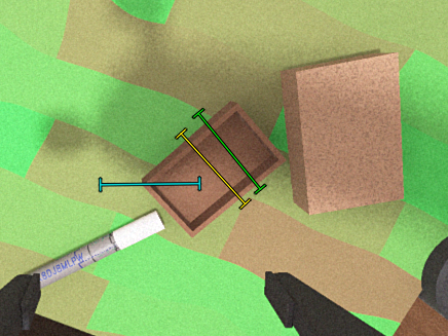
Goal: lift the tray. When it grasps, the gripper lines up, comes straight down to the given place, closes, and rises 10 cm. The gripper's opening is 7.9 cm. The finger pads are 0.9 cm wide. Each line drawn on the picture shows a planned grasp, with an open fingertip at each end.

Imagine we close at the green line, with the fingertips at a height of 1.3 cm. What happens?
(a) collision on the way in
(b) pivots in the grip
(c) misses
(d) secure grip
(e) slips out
d
